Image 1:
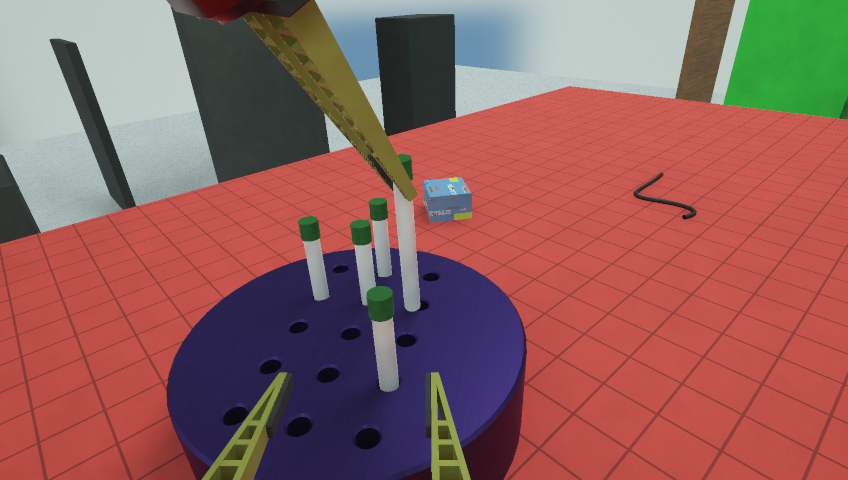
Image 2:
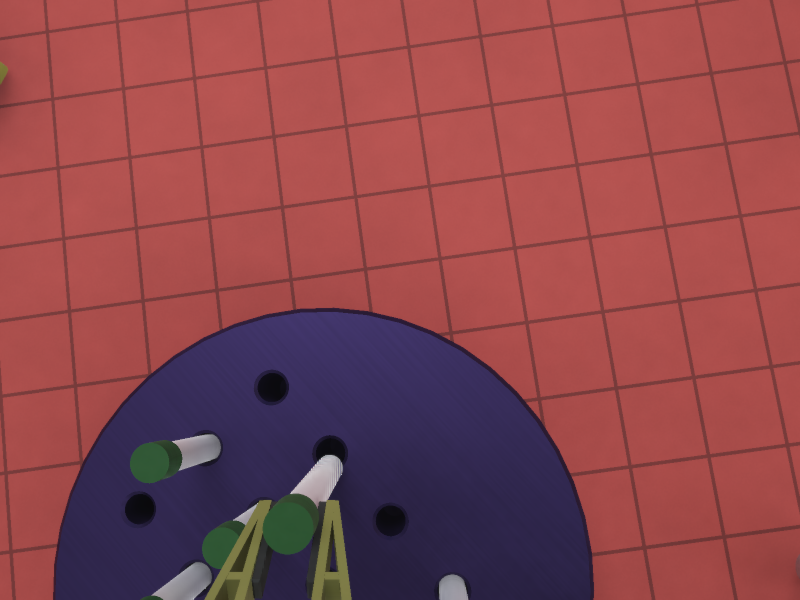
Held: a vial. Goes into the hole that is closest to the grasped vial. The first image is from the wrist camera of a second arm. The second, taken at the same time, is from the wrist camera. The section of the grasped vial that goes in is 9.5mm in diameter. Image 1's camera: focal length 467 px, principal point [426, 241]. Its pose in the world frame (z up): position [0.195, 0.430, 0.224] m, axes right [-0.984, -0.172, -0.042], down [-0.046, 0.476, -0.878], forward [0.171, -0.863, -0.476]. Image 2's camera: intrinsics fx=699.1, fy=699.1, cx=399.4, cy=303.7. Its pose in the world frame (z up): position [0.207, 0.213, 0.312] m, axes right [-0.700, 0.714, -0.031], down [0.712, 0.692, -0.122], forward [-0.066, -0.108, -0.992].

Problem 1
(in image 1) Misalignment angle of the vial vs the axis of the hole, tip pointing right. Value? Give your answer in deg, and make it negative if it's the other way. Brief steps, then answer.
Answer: Tip at [412, 306]
50 mm back along its center line: [406, 234]
If it were straight, that would be at [407, 232]
The difference has a component of 1.1 px left
At about 1.83 px/mm, that's 1.1 / 1.83 = 0.6 mm
Its tail end leans asin(0.6 / 50) = 1° that way, so its tip points right
Answer: 1
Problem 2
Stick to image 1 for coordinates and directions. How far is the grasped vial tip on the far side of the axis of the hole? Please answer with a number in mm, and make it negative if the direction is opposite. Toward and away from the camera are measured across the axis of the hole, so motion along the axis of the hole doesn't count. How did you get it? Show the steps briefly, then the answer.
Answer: Tip at [412, 306], hole at [419, 304]
Gap along the axis ≈ 0.3 mm
Pushed straight in, it lands at [412, 307]
Its miss has a component of 2.6 px to the near side
Scale that way ≈ 0.99 px/mm
Offset = 2.6 / 0.99 = 2.6 mm
Answer: -2.6
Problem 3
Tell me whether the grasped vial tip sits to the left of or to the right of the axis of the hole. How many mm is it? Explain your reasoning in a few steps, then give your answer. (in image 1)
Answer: Tip at [412, 306], hole at [419, 304]
Gap along the axis ≈ 0.3 mm
Pushed straight in, it lands at [412, 307]
Its miss has a component of 7.2 px left
Scale that way ≈ 1.66 px/mm
Offset = 7.2 / 1.66 = 4.3 mm
Answer: 4.3 mm left
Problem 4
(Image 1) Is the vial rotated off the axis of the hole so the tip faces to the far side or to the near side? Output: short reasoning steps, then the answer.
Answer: If it were straight, the vial would be seen about 54° from end-on
It's seen about 51° from end-on
Its tail end leans 54 - 51 = 3° to the near side, so its tip points to the far side
Answer: Far side
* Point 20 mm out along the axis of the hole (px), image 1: [418, 276]
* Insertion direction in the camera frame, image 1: [0.04, 0.88, 0.48]
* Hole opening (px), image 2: [330, 453]
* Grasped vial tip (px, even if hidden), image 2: [329, 468]
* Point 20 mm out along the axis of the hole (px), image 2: [322, 458]
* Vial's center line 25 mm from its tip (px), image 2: [322, 479]
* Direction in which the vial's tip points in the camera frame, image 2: [0.00, 0.09, 1.00]
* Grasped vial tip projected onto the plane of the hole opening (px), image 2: [329, 467]
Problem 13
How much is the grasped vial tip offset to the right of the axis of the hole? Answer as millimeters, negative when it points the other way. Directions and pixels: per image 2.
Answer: 0.0
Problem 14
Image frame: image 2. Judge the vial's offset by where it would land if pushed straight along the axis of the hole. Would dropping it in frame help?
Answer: No
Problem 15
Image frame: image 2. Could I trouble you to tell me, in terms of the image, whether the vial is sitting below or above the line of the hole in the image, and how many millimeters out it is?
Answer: Below, 5.1 mm
